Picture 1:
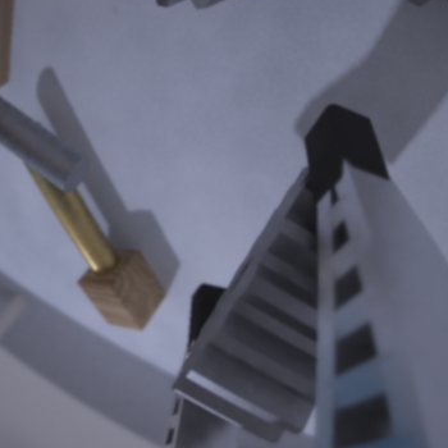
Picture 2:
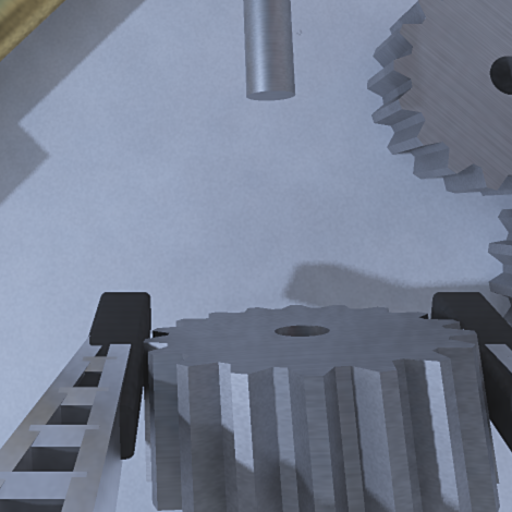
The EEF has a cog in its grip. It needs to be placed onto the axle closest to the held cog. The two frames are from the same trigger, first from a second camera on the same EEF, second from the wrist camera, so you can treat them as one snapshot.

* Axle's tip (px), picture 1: [77, 175]
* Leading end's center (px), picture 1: [241, 273]
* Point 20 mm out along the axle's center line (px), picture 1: [166, 235]
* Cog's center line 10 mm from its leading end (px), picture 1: [292, 303]
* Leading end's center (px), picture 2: [301, 330]
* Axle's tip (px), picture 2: [270, 95]
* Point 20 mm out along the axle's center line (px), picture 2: [276, 227]
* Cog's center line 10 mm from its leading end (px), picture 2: [308, 407]
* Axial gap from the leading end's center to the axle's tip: 34.4 mm
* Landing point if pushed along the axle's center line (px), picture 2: [290, 95]
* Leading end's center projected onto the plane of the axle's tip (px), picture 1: [77, 165]
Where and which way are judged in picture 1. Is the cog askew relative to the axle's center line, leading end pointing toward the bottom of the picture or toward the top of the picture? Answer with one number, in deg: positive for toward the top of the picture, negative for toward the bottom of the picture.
-1
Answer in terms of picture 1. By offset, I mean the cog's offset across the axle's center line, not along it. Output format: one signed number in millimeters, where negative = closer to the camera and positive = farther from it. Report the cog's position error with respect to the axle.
-2.6
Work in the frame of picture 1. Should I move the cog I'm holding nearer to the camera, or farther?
I should move it farther.
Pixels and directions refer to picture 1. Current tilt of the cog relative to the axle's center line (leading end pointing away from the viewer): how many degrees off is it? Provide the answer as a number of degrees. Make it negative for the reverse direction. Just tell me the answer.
2
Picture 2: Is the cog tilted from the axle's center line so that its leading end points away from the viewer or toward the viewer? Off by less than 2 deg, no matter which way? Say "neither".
neither
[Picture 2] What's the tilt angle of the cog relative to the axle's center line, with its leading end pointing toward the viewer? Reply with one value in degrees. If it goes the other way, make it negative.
0
